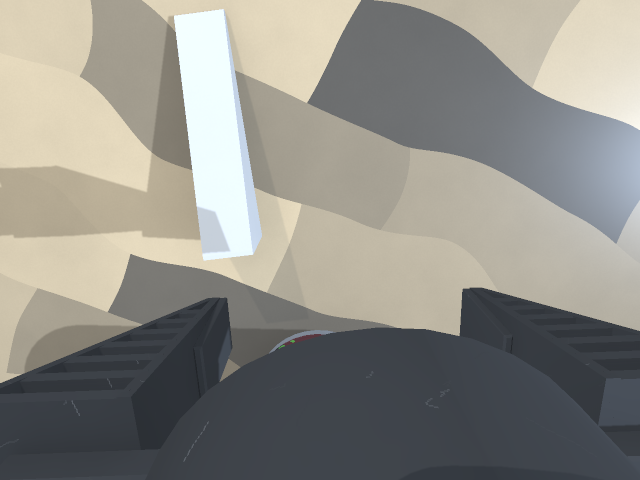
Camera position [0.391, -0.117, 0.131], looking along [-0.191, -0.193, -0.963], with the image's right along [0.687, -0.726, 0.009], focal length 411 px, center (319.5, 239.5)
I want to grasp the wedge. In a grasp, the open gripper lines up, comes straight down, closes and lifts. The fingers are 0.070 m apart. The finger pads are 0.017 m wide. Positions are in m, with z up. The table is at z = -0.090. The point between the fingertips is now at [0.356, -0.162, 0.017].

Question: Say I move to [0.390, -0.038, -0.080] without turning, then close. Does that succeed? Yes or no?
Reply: No

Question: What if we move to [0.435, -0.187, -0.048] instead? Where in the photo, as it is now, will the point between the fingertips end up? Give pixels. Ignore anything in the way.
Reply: [504, 164]

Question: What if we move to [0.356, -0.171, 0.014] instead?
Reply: [363, 331]

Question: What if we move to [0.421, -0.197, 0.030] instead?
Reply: [617, 257]

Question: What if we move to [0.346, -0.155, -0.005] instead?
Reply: [307, 298]
